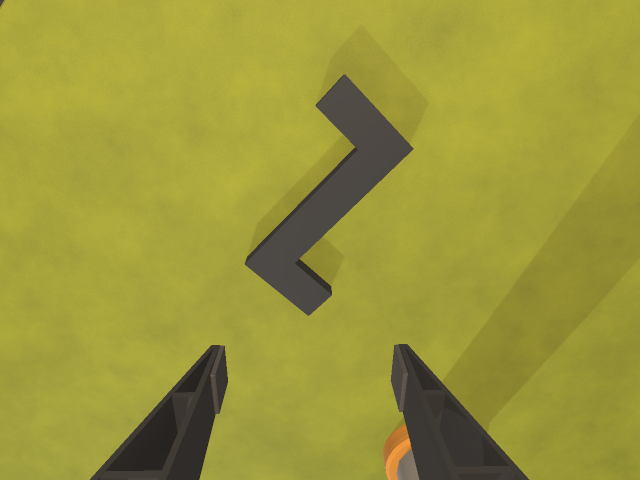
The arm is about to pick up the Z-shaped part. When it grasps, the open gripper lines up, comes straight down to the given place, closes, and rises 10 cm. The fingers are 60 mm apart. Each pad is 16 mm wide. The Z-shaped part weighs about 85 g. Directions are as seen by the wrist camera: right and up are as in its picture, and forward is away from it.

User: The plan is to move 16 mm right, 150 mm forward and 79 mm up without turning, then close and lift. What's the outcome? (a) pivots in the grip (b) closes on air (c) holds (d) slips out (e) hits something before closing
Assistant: c

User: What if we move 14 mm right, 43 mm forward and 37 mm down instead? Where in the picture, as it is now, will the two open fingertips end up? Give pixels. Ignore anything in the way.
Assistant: [277, 413] and [404, 412]

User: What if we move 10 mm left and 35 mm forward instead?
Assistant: [223, 339] and [356, 338]

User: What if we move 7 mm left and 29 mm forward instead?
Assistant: [225, 342] and [363, 341]

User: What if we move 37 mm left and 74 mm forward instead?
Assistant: [190, 321] and [299, 320]

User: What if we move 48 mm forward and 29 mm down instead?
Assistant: [250, 391] and [374, 390]

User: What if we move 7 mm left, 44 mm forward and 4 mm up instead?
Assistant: [234, 326] and [361, 326]

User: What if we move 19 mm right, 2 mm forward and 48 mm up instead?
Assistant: [279, 231] and [442, 232]

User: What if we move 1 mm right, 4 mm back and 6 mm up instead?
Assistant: [225, 351] and [396, 350]
